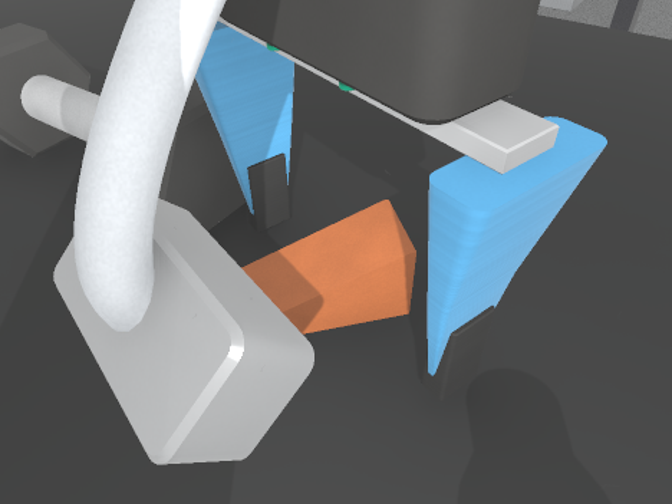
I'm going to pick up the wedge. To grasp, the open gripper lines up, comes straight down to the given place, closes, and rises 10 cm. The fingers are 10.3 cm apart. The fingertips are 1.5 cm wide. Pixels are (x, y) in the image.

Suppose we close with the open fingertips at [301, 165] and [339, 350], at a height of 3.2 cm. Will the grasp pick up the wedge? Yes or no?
No
